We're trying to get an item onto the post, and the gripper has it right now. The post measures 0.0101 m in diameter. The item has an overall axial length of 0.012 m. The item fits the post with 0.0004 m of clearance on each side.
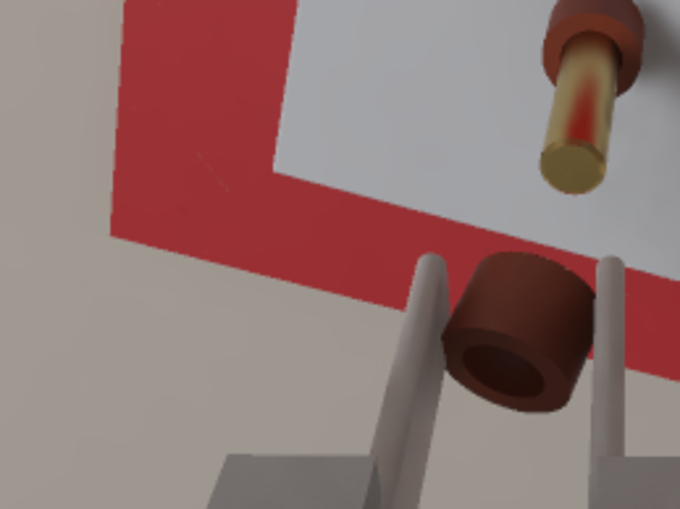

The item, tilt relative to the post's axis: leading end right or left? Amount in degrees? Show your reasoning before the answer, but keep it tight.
Leading end at [539, 295]
10 mm back along its center line: [510, 357]
If it were straight, that would be at [530, 345]
The difference has a component of 17.6 px left
At about 8.21 px/mm, that's 17.6 / 8.21 = 2.1 mm
Its back end leans asin(2.1 / 10) = 12° that way, so its leading end points right
Answer: right, 12°
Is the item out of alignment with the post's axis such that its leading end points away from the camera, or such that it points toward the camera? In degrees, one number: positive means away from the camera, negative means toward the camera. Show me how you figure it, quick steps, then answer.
If it were straight, the item would be seen about 39° from end-on
It's seen about 58° from end-on
Its back end leans 58 - 39 = 19° away from the camera, so its leading end points toward the camera
Answer: -19
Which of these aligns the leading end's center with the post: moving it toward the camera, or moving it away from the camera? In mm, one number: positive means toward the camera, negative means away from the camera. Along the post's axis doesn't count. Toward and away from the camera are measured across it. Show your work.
Leading end at [539, 295], post at [572, 169]
Gap along the axis ≈ 31.9 mm
Pushed straight on, it lands at [563, 164]
Its miss has a component of 3.3 px toward the camera
Scale that way ≈ 5.62 px/mm
Offset = 3.3 / 5.62 = 0.6 mm
Answer: -0.6
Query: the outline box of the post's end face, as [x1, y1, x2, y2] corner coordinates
[544, 145, 600, 193]
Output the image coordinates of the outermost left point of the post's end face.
[544, 164]
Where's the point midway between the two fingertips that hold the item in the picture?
[523, 296]
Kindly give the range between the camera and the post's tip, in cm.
18.2 cm
